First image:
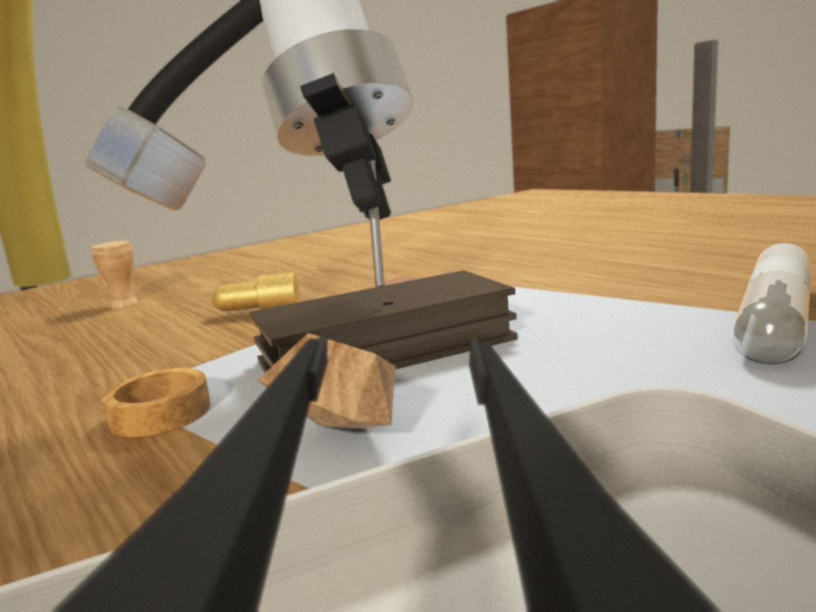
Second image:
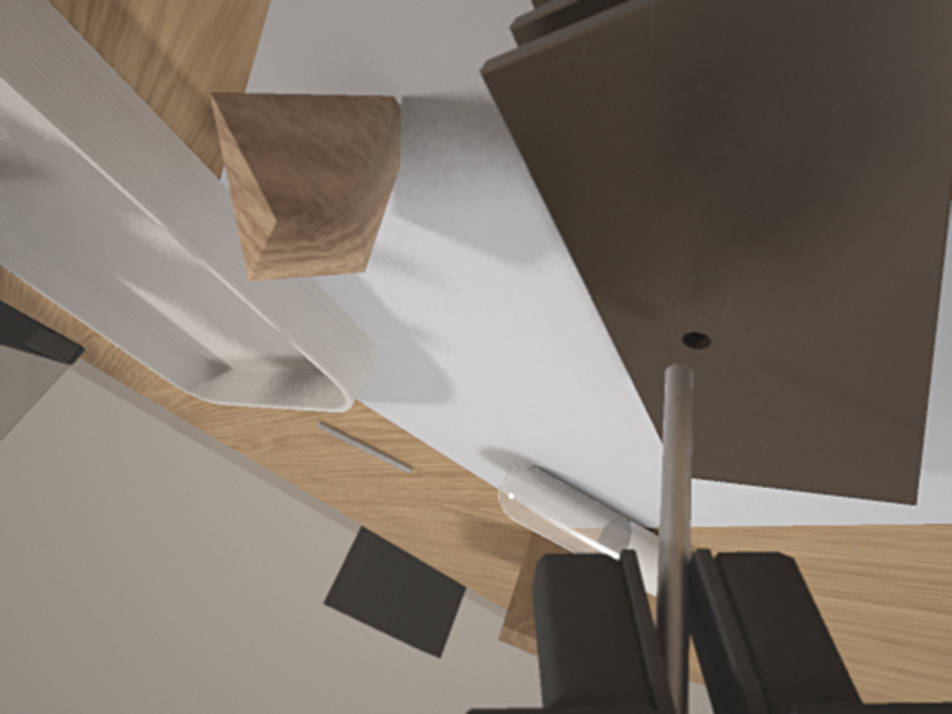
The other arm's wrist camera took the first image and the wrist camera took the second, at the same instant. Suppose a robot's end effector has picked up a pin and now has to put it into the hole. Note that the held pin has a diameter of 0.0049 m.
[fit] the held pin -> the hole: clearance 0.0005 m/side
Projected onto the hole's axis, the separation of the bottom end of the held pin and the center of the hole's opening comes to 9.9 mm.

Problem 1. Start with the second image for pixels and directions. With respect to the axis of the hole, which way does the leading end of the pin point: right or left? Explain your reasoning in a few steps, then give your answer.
Leading end at (679, 368)
50 mm back along its center line: (671, 653)
If it were straight, that would be at (622, 637)
The difference has a component of 52.6 px right
At about 7.45 px/mm, that's 52.6 / 7.45 = 7.1 mm
Its rear end leans asin(7.1 / 50) = 8° that way, so its leading end points left
Answer: left

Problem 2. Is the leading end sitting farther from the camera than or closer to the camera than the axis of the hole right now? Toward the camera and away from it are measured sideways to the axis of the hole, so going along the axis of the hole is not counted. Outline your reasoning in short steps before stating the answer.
The second image: leading end at (679, 368), hole at (696, 340)
The first image: leading end at (379, 286), hole at (388, 303)
Let g be the gap along the axis, d the offset away from the second image's camera, and s the offset to the right in the second image
s ≈ -2.1 mm
In the second image it looks 5.8 mm out along the axis: 0.78 g + 0.62 d + 0.01 s = 5.8
In the first image it looks -3.2 mm across the axis (right is positive): 1.0 d - 0.03 s = -3.2
Solving: g = 10.1 mm, d = -3.3 mm
Answer: closer
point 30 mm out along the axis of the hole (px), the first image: (382, 246)
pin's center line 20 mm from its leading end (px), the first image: (376, 247)
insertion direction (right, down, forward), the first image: [0.09, 0.96, 0.27]
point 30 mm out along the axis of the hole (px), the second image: (670, 470)
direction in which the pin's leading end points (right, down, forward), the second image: [0.22, -0.82, 0.52]
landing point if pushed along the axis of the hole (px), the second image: (687, 329)
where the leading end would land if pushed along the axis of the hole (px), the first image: (381, 305)
